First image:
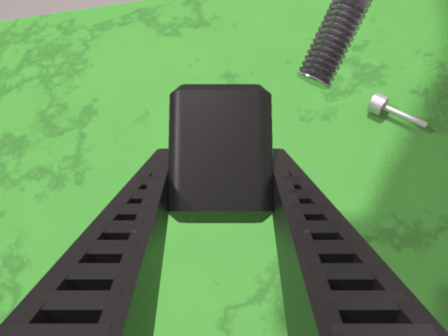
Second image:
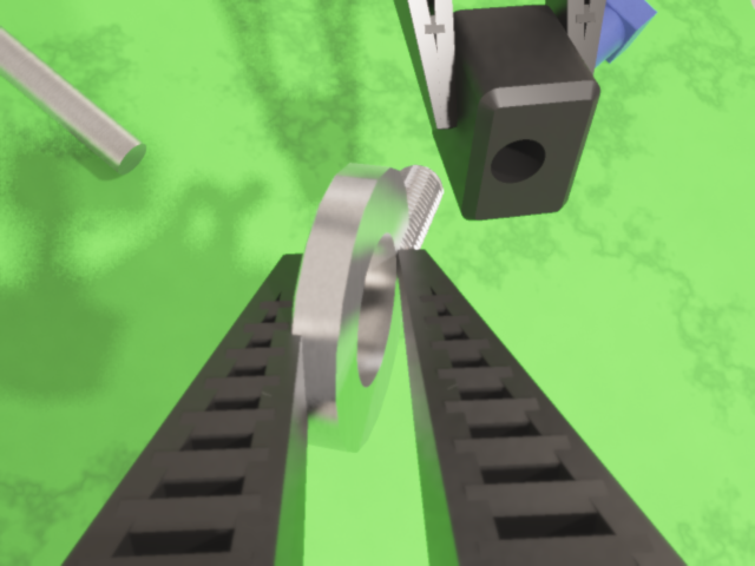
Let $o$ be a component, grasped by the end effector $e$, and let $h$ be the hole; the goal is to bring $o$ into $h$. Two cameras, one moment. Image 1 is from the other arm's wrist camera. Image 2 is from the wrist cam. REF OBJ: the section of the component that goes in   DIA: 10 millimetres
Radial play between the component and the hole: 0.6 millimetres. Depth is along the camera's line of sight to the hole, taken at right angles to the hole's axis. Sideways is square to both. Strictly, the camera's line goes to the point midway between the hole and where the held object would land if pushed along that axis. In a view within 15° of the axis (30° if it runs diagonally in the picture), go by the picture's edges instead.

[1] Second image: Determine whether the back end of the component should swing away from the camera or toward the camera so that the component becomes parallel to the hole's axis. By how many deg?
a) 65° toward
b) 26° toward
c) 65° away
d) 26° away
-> d
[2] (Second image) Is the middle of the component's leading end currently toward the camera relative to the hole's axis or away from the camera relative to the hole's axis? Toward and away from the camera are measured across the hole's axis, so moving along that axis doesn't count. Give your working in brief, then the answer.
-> The second image: tip at [418, 187], hole at [518, 161]
The first image: tip at [312, 82], hole at [230, 103]
Let g be the gap along the axis, d the offset away from the second image's camera, and s the offset to the right in the second image
s ≈ -19.5 mm
In the second image it looks -3.8 mm out along the axis: 0.71 g + 0.7 d + 0.06 s = -3.8
In the first image it looks 5.4 mm out along the axis: 0.94 g - 0.31 d + 0.14 s = 5.4
Solving: g = 5.6 mm, d = -9.4 mm
Answer: toward
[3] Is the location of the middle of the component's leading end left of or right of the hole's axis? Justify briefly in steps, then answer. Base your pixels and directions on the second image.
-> Tip at [418, 187], hole at [518, 161]
Gap along the axis ≈ 5.6 mm
Pushed straight in, it lands at [411, 168]
Its miss has a component of 101.5 px left
Scale that way ≈ 5.2 px/mm
Offset = 101.5 / 5.2 = 19.5 mm
Answer: left
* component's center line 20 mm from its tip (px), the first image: [347, 11]
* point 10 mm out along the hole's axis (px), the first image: [230, 68]
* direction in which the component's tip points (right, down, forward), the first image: [-0.42, 0.90, 0.10]
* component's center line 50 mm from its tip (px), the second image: [340, 342]
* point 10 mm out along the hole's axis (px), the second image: [533, 196]
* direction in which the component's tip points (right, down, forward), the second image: [0.26, -0.53, 0.81]
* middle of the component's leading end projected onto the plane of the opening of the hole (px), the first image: [313, 102]
